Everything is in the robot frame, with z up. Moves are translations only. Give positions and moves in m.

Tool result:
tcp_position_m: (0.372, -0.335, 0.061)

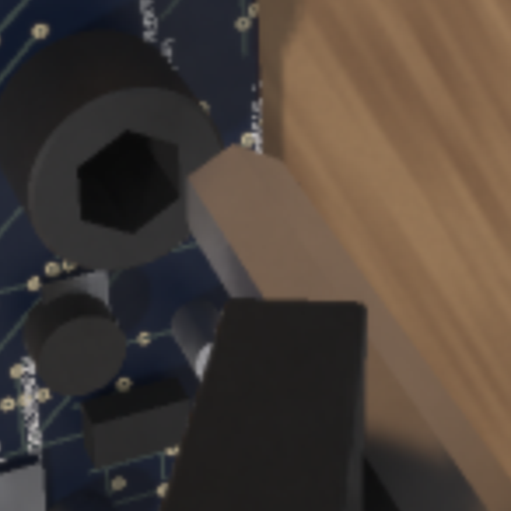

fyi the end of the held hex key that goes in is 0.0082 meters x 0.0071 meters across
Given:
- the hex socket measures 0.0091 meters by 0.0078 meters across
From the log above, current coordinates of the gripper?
(0.372, -0.335, 0.061)

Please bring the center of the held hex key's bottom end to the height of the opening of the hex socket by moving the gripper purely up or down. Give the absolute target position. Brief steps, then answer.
Now at (0.372, -0.335, 0.061)
Move by (0.000, 0.000, -0.007)
x: 0.372 + 0.000 = 0.372
y: -0.335 + 0.000 = -0.335
z: 0.061 - 0.007 = 0.054
=> (0.372, -0.335, 0.054)

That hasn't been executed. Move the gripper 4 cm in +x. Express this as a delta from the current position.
(0.040, 0.000, 0.000)
